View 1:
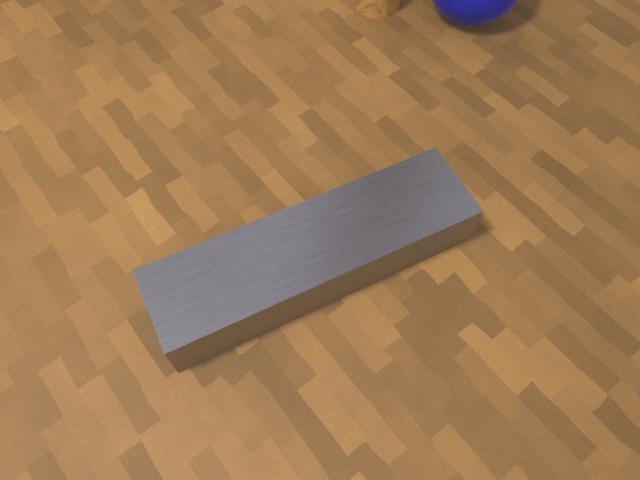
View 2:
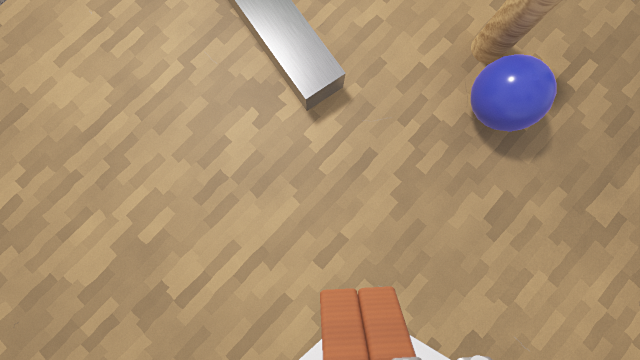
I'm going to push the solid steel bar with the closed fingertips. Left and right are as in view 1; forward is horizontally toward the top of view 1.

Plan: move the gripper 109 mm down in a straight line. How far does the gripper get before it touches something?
All the way
